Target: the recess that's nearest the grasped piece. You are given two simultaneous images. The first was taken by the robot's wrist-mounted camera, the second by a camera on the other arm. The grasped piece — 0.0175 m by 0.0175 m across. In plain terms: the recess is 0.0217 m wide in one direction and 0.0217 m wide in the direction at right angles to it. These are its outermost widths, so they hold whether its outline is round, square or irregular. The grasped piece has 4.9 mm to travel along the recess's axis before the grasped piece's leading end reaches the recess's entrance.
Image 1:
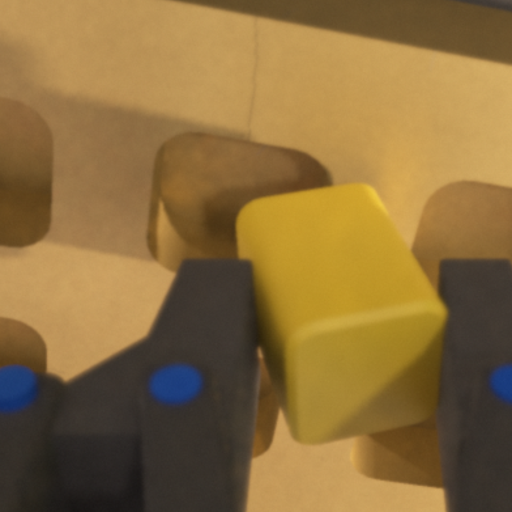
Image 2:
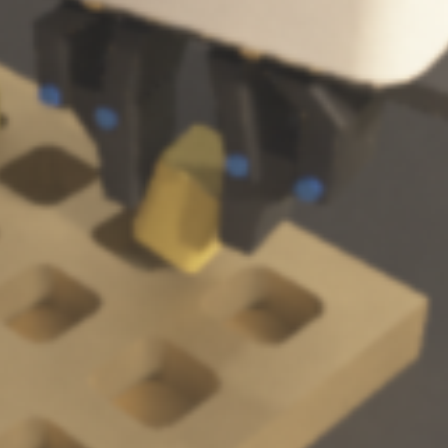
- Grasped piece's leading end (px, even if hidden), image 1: [307, 247]
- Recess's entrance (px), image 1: [236, 214]
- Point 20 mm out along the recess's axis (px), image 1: [220, 315]
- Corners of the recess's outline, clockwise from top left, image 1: [157, 124], [337, 156], [305, 294], [143, 268]
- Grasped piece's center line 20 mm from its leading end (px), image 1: [355, 350]
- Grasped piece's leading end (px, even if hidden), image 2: [179, 235]
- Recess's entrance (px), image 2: [147, 235]
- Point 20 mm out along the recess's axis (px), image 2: [149, 164]
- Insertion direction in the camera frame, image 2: [0.06, 0.83, 0.55]
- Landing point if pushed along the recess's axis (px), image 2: [178, 252]
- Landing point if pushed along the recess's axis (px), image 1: [308, 225]
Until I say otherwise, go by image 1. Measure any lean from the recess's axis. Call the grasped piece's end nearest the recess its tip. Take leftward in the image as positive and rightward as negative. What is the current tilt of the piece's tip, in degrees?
17°
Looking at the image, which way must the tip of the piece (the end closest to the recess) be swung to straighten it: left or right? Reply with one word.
right
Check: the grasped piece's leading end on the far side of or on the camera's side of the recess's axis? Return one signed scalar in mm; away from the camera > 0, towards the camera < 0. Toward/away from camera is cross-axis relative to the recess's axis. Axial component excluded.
0.4
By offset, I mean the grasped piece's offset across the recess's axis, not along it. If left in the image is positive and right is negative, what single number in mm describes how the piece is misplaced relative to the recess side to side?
-9.2 mm
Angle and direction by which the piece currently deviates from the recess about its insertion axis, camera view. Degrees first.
11° counterclockwise
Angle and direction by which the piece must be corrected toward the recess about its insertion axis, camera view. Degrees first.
11° clockwise
